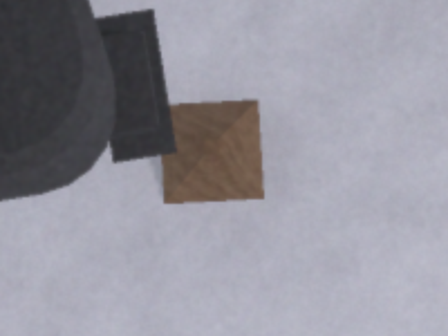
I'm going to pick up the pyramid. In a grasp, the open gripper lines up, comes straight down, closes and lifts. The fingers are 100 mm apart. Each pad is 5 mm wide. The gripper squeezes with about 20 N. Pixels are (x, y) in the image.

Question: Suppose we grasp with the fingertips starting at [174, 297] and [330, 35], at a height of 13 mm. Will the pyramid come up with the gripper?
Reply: No.
